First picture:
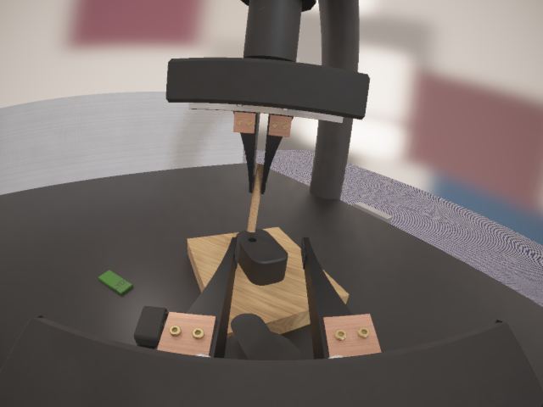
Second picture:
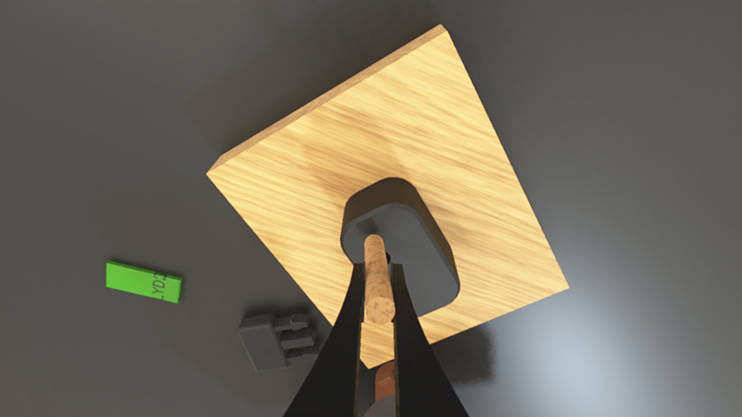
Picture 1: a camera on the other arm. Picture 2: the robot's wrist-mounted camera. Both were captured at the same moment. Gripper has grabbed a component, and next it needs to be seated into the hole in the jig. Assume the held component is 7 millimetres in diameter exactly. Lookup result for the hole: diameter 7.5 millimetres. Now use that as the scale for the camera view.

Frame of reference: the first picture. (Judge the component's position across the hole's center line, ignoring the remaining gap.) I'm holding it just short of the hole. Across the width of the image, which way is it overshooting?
To the left.
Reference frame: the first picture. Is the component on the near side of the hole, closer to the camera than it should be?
No
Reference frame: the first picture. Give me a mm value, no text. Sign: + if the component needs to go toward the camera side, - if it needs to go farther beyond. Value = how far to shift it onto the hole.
9.4
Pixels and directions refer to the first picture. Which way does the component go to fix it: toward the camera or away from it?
Toward the camera, 9.4 mm.
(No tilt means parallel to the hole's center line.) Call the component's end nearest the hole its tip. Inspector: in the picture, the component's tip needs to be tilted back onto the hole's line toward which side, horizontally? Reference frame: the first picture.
Right
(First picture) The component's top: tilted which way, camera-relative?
Away from the camera.
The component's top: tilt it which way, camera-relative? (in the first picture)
Toward the camera.
